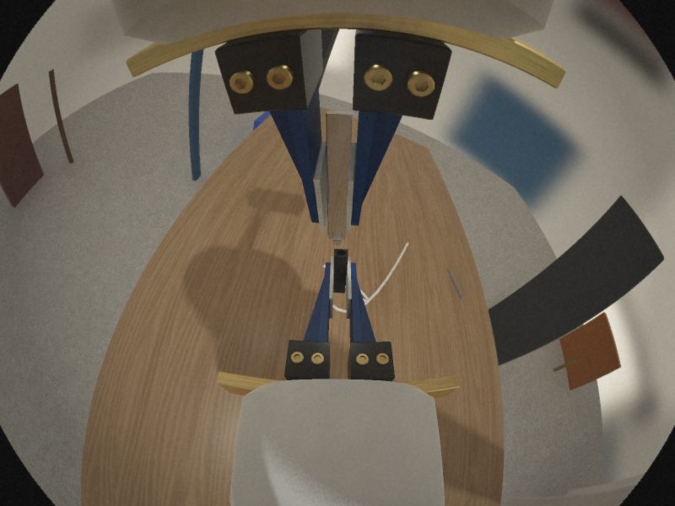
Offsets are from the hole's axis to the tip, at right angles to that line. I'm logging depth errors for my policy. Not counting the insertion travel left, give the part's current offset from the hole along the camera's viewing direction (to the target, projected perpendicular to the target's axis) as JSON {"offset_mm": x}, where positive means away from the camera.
{"offset_mm": -5.0}
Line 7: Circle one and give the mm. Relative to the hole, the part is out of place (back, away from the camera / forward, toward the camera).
Forward, toward the camera, 5.0 mm
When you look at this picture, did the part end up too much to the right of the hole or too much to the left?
left
